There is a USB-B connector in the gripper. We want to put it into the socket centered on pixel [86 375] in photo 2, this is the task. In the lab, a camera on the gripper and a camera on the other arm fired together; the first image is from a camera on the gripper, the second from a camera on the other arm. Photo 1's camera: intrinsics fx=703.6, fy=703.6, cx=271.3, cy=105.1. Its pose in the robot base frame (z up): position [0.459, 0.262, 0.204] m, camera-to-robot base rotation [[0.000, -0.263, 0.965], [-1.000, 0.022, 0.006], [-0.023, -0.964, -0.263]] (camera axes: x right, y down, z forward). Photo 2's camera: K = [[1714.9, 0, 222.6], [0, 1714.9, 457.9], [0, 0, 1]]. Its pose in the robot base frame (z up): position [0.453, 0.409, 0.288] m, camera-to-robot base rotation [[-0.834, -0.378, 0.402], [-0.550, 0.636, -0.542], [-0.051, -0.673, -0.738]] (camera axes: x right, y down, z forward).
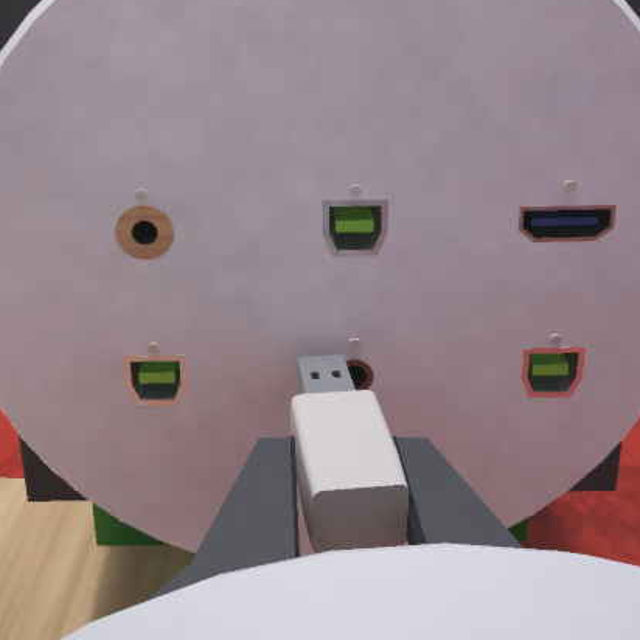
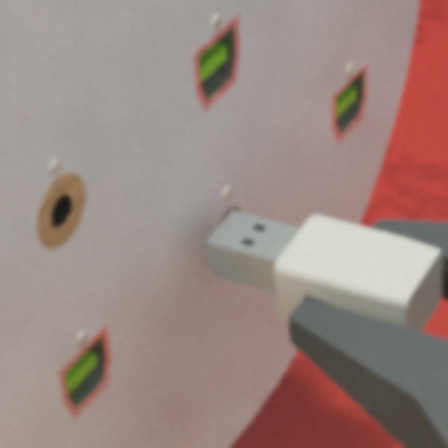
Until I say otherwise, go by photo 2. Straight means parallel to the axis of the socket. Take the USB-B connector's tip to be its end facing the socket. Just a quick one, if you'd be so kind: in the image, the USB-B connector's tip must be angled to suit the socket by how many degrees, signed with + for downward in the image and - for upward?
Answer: -6°
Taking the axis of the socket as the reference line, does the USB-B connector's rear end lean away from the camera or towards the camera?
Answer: away
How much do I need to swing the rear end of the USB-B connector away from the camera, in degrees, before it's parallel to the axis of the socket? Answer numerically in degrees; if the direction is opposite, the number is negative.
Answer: -2
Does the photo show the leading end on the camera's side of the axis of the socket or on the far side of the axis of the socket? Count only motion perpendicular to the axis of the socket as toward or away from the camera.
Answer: far side
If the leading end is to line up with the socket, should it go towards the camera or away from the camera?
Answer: towards
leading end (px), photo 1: [319, 373]
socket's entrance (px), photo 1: [156, 380]
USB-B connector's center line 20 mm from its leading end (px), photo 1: [342, 455]
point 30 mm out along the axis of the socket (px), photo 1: [121, 519]
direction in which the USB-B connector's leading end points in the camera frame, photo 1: [-0.10, -0.23, 0.97]
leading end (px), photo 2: [220, 245]
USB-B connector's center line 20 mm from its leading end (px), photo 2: [345, 280]
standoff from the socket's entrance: 2.9 mm
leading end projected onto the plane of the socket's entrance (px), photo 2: [203, 239]
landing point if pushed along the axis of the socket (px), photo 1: [318, 363]
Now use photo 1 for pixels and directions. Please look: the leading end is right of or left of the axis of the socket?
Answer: right
